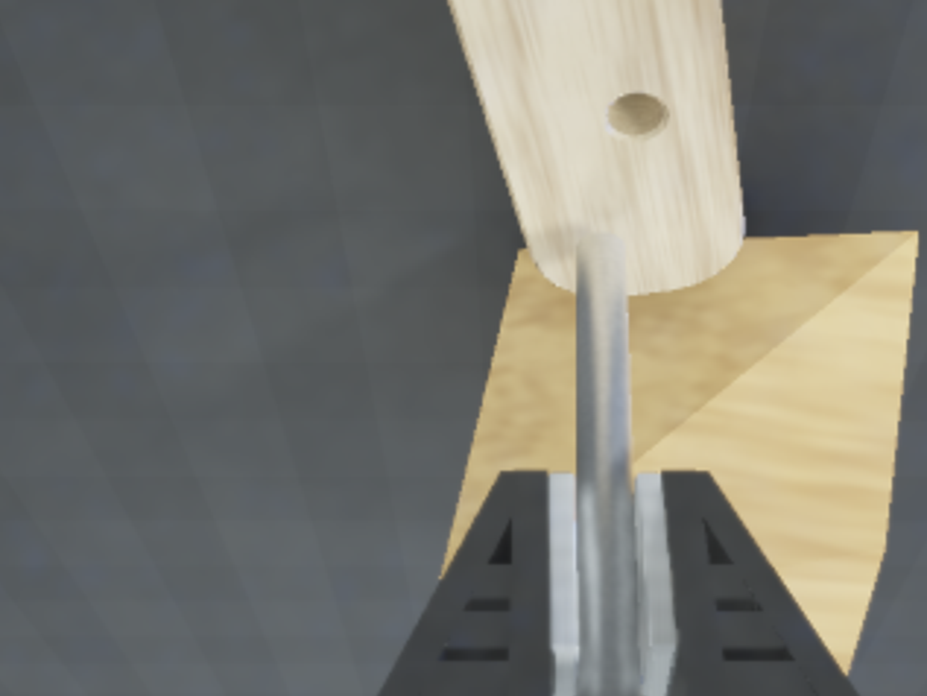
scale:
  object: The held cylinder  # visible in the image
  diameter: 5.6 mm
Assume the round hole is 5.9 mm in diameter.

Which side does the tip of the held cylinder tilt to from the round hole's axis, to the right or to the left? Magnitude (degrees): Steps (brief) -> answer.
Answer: Tip at (600, 248)
30 mm back along its center line: (604, 479)
If it were straight, that would be at (612, 479)
The difference has a component of 7.7 px to the left
At about 10.38 px/mm, that's 7.7 / 10.38 = 0.7 mm
Its tail end leans asin(0.7 / 30) = 1° that way, so its tip points to the right
=> 1° right
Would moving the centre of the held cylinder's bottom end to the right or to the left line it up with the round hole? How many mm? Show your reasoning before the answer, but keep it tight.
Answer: Tip at (600, 248), round hole at (635, 117)
Gap along the axis ≈ 3.0 mm
Pushed straight in, it lands at (599, 229)
Its miss has a component of 42.9 px to the left
Scale that way ≈ 9.17 px/mm
Offset = 42.9 / 9.17 = 4.7 mm
=> 4.7 mm right
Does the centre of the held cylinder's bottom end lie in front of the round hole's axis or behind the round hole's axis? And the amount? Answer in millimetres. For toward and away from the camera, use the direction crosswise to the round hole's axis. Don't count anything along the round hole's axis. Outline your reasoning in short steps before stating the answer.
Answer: Tip at (600, 248), round hole at (635, 117)
Gap along the axis ≈ 3.0 mm
Pushed straight in, it lands at (599, 229)
Its miss has a component of 108.3 px away from the viewer
Scale that way ≈ 6.57 px/mm
Offset = 108.3 / 6.57 = 16.5 mm
=> 16.5 mm behind
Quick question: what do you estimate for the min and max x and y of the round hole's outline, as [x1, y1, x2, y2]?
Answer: [607, 96, 664, 138]
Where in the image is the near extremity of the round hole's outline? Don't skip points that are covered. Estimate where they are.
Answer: (634, 96)
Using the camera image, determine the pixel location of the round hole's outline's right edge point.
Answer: (664, 115)
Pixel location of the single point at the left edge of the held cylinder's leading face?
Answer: (576, 250)
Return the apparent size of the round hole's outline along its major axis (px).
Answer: 57
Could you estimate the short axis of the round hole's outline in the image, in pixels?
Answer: 42
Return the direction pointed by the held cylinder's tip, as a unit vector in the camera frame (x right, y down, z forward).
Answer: [0.02, -0.76, 0.64]
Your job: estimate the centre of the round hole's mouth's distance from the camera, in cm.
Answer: 12.1 cm
